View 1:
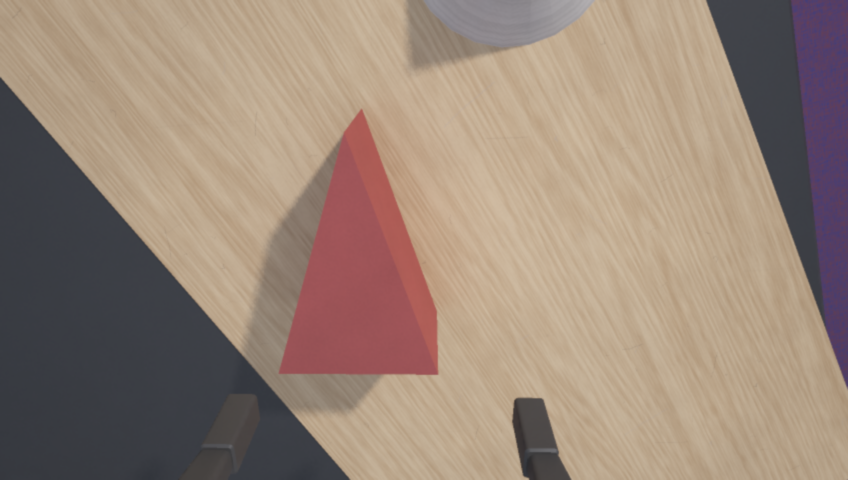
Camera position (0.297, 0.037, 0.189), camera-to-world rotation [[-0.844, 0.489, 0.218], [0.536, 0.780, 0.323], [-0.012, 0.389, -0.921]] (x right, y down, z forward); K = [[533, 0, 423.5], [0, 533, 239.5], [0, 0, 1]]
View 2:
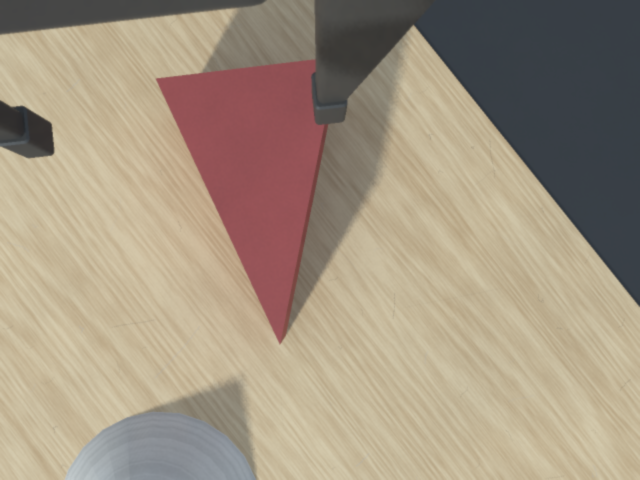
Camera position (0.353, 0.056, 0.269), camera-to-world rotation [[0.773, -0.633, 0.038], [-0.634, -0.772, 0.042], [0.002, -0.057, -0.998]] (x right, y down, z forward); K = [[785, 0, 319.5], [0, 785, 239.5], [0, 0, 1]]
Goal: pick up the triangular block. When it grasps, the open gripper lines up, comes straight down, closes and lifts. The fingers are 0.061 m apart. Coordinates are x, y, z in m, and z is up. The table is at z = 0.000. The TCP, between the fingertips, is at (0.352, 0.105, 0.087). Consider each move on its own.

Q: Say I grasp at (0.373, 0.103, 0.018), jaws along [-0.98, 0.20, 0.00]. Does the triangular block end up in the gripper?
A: Yes.

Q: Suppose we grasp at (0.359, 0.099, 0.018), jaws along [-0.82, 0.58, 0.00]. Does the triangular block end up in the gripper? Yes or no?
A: Yes

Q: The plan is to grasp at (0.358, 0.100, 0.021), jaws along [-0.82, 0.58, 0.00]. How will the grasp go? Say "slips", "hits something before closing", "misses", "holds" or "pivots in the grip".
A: holds

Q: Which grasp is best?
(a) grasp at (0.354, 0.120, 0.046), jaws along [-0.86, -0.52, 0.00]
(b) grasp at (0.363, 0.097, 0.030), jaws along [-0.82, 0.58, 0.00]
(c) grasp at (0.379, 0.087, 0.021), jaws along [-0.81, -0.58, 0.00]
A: (b)

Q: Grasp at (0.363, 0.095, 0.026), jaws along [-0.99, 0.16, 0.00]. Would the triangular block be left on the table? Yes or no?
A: No

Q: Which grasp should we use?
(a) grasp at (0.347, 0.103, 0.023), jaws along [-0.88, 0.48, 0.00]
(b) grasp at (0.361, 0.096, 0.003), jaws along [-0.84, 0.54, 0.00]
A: (b)
